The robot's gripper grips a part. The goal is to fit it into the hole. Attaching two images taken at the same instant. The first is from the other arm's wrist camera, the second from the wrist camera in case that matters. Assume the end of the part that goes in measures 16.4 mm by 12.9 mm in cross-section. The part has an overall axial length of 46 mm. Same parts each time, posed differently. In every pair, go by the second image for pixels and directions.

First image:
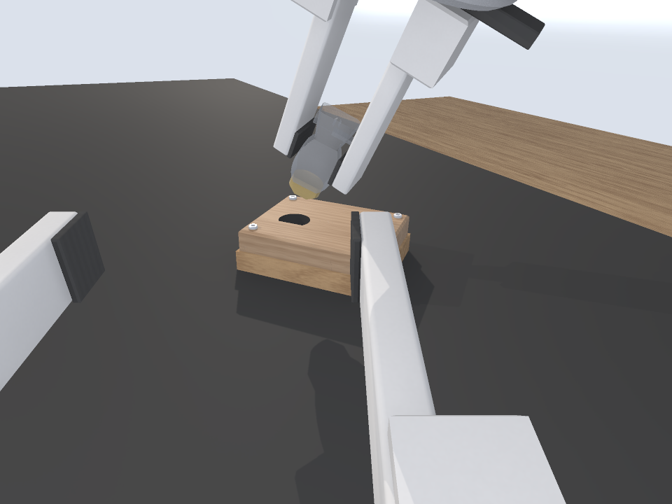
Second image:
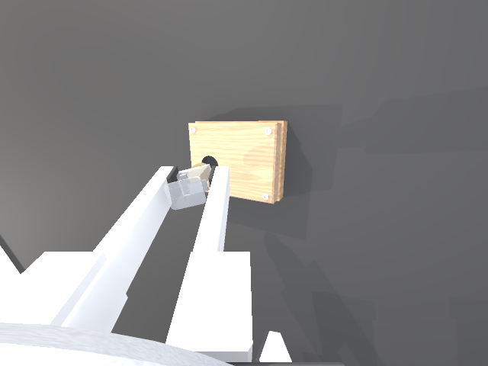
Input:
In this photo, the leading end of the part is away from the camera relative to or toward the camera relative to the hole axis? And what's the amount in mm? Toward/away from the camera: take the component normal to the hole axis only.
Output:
toward, 4 mm
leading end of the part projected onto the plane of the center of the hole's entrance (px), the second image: (214, 168)

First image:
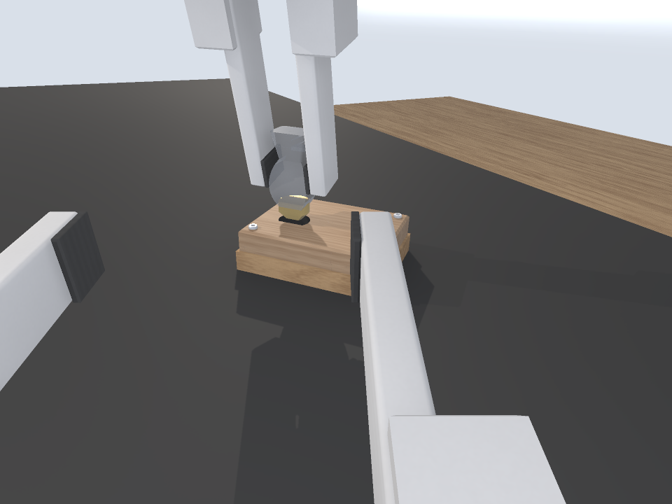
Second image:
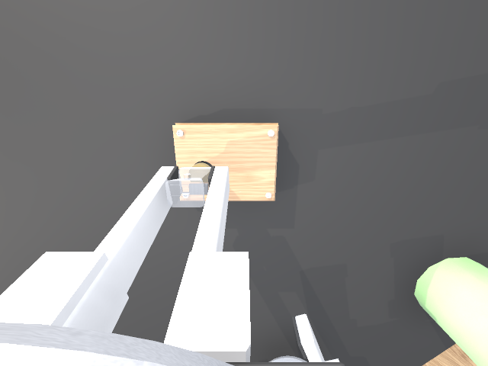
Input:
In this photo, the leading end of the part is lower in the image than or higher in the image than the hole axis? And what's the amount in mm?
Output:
0 mm
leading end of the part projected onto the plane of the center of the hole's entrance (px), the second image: (203, 172)

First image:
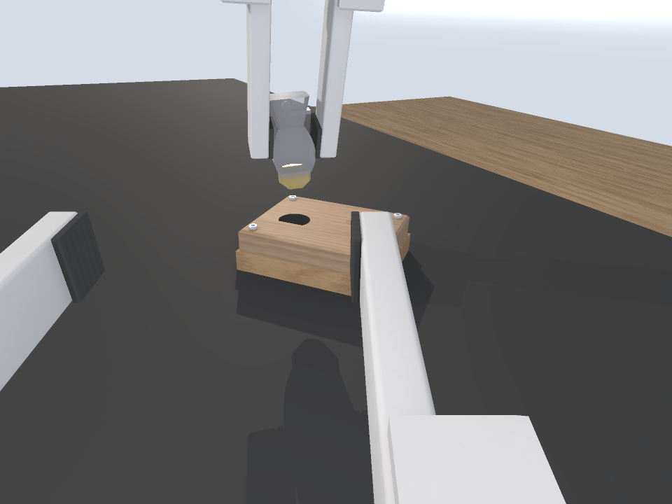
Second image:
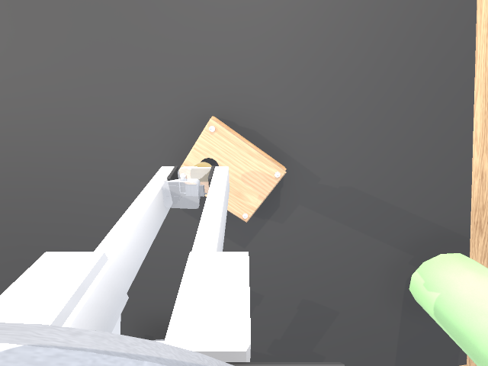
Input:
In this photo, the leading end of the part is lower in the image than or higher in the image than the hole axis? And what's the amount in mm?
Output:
higher, 1 mm
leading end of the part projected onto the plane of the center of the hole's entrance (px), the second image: (210, 166)

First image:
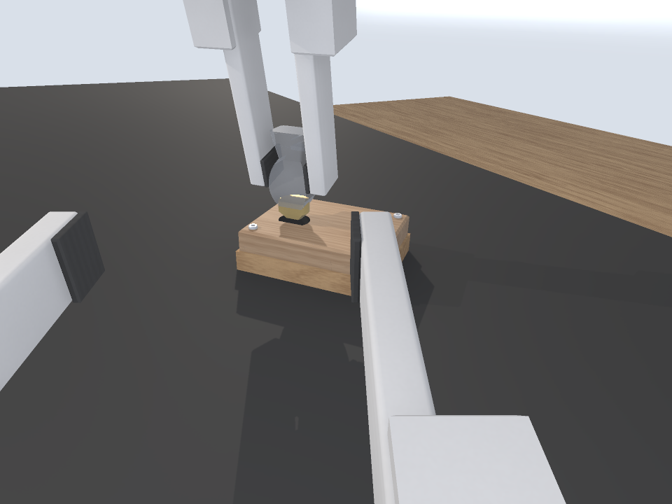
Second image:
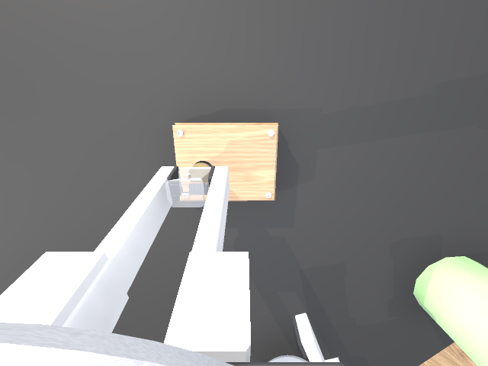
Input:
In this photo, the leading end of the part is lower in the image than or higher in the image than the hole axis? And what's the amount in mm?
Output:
0 mm
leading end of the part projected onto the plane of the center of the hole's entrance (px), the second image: (203, 172)
